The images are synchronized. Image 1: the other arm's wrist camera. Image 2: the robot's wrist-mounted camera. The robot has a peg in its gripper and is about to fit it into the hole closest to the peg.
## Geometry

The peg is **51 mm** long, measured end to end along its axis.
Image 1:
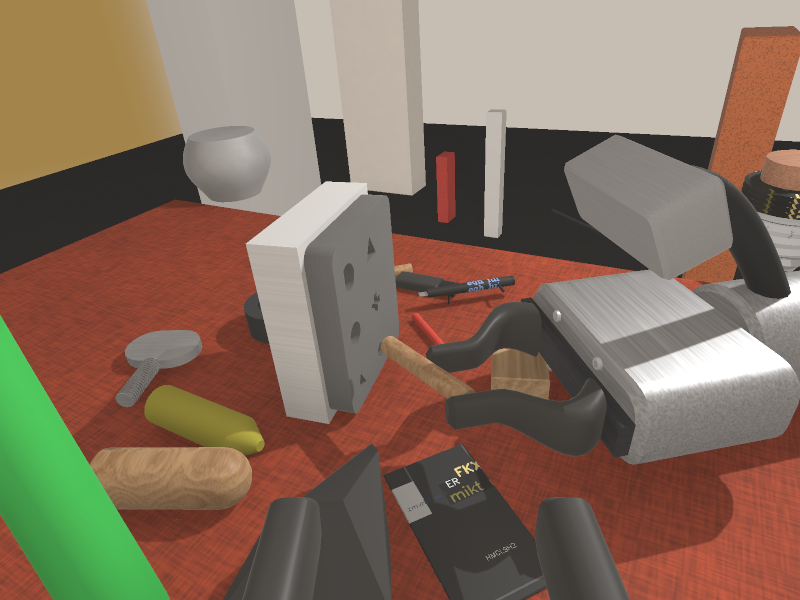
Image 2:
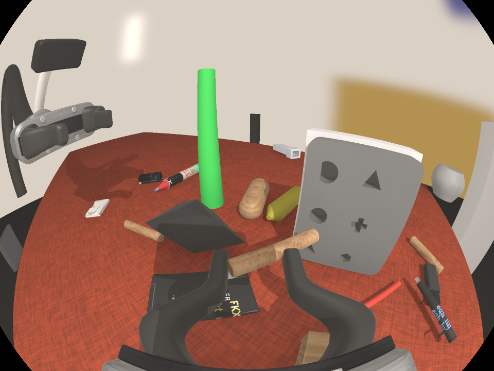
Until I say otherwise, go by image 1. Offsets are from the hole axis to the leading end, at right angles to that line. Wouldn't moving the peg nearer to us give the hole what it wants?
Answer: Yes
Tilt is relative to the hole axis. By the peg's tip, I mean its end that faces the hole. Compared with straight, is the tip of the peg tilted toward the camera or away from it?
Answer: The tip is tilted 30° away from the camera.
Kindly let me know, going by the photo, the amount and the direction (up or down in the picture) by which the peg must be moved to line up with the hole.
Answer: Up, 3 mm
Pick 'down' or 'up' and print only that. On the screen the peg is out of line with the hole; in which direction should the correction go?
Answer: up
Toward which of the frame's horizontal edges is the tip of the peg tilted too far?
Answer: Toward the top edge
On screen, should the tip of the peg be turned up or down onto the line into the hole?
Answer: down
